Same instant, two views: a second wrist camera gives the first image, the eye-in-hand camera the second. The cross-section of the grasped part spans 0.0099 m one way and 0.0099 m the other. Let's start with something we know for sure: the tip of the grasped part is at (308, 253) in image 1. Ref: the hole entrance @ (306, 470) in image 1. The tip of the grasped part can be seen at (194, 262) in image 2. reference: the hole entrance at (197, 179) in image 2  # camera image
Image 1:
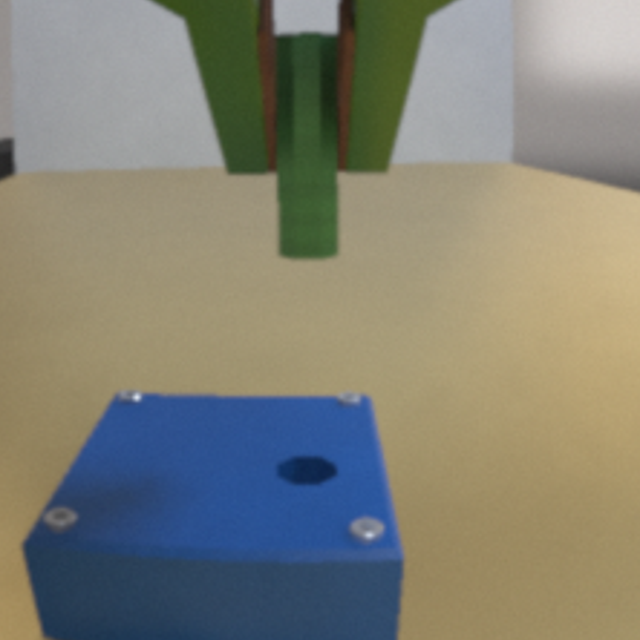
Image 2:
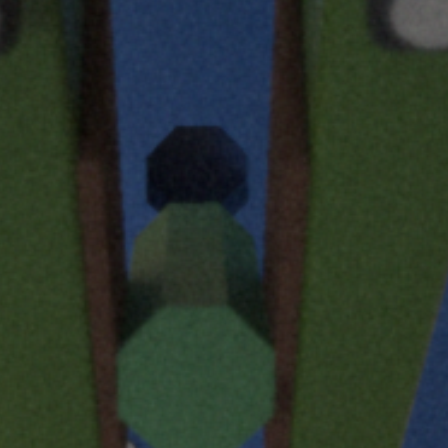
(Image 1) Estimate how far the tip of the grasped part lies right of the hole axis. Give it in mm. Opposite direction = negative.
0
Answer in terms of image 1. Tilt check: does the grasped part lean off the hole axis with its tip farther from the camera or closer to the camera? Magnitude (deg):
0 deg
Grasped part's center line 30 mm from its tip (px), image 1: (306, 74)
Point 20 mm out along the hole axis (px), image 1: (306, 371)
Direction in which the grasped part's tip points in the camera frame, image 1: [0.01, 0.99, 0.13]
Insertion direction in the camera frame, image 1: [0.01, 0.99, 0.13]
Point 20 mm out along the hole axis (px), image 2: (198, 214)
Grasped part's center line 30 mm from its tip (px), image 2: (195, 357)
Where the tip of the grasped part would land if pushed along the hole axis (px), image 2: (193, 179)
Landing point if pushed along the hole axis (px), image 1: (309, 469)
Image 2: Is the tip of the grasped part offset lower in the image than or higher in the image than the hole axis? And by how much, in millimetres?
0 mm
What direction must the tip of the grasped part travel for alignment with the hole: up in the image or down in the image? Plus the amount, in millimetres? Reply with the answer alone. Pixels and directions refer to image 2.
0 mm
